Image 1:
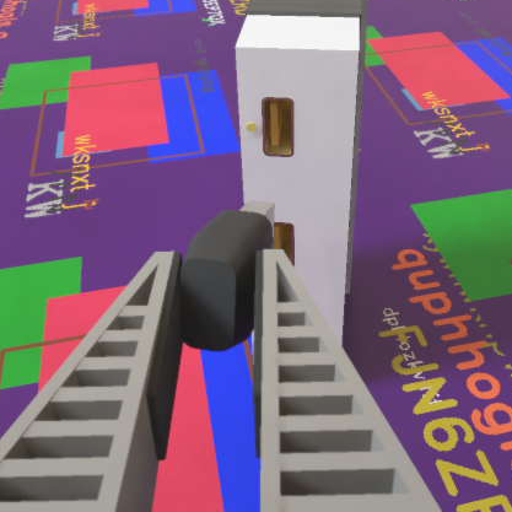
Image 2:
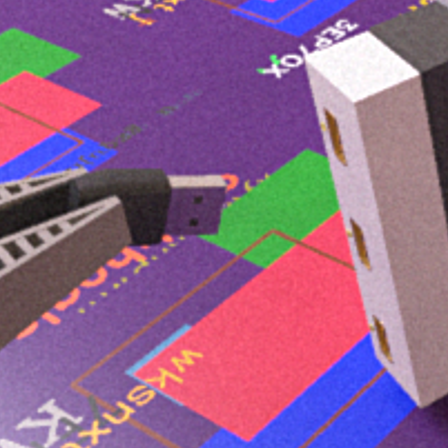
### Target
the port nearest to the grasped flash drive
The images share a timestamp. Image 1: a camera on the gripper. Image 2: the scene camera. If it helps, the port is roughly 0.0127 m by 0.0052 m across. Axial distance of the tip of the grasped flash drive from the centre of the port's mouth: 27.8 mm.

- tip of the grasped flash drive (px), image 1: [260, 236]
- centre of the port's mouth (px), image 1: [278, 127]
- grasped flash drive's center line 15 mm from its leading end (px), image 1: [237, 266]
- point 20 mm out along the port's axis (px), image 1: [266, 188]
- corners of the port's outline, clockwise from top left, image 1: [264, 99], [291, 100], [291, 154], [266, 153]
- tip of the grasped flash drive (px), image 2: [220, 205]
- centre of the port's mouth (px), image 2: [335, 137]
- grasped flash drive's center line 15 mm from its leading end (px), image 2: [146, 207]
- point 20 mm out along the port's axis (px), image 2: [250, 175]
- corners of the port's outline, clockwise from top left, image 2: [324, 108], [335, 119], [346, 165], [335, 154]
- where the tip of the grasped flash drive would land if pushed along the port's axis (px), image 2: [338, 151]
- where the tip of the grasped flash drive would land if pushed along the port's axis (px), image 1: [277, 144]

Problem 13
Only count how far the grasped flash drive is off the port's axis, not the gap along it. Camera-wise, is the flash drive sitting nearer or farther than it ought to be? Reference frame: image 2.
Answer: farther

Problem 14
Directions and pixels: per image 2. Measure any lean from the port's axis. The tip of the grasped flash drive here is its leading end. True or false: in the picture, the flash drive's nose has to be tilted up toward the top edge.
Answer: True

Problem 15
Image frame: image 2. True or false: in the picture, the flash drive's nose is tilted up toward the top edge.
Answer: False

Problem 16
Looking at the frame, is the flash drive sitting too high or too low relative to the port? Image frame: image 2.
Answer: Too low

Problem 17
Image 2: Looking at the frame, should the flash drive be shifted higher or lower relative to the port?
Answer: Higher

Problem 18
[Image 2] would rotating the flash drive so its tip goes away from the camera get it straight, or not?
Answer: no
